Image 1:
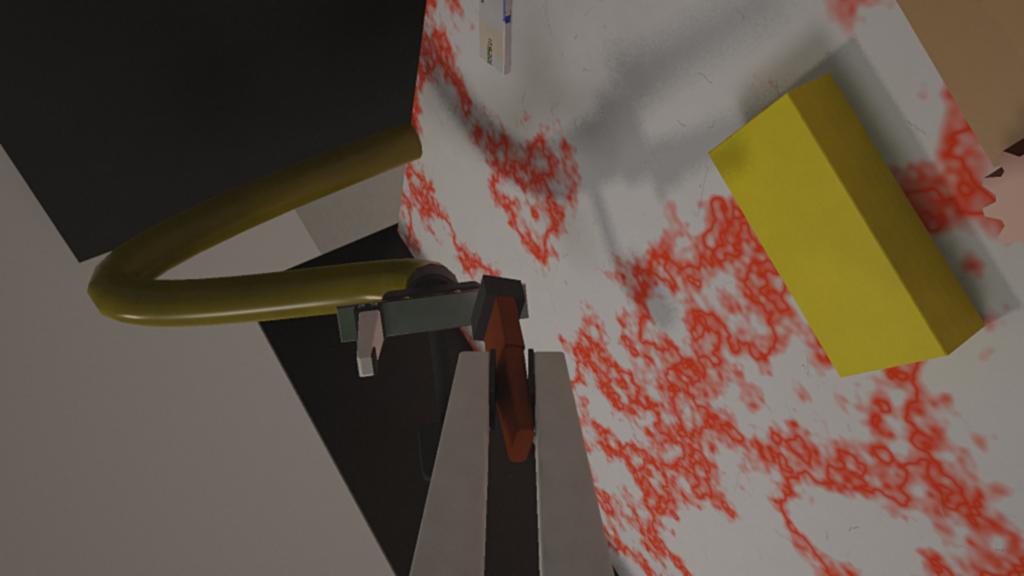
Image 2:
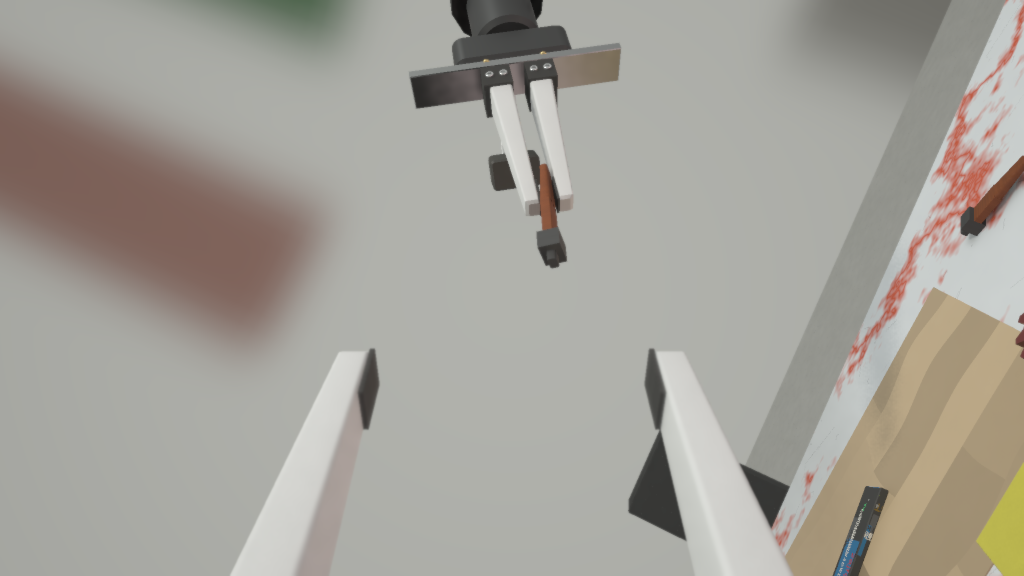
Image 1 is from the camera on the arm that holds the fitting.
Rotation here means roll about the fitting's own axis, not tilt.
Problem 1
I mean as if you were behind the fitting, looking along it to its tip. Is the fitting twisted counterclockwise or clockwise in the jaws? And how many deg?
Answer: 14.5° clockwise

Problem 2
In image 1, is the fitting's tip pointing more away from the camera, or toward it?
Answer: Away

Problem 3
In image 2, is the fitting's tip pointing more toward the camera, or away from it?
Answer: Toward
